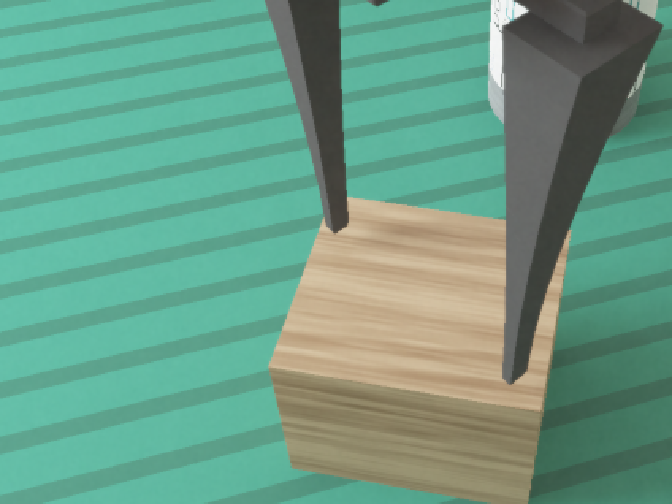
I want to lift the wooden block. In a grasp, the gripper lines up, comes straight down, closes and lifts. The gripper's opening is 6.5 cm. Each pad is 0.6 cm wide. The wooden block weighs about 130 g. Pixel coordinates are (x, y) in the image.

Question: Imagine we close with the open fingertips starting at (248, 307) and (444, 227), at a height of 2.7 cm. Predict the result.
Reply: A finger catches its edge, and pushes it aside.
